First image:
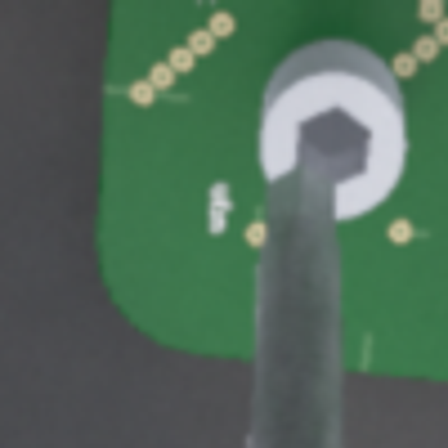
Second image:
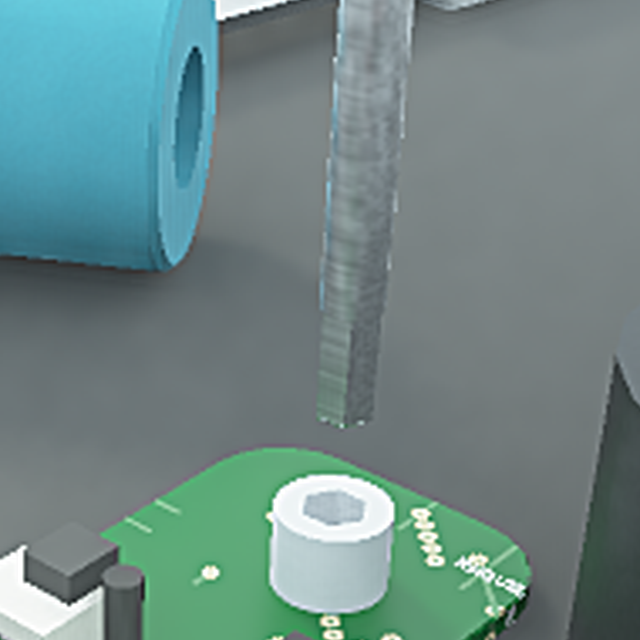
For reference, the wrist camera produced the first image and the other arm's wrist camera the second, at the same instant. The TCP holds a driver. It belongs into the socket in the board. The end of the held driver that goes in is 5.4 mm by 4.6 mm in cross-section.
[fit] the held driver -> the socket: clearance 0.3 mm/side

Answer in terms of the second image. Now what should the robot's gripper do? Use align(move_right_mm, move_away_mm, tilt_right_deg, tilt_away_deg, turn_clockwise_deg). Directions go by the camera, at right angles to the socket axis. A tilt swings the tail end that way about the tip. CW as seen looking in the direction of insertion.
align(-0.2, -2.4, 0, 0, 5)
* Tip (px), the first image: (300, 200)
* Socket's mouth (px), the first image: (332, 147)
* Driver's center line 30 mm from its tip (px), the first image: (297, 382)
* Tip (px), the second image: (344, 413)
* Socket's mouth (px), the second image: (334, 507)
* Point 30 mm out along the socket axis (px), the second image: (360, 174)
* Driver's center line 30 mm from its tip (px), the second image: (371, 63)
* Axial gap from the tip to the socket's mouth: 7.8 mm
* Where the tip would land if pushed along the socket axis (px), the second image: (338, 492)
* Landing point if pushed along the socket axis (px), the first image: (301, 161)
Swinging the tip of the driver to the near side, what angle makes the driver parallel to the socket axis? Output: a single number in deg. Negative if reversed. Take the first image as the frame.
0
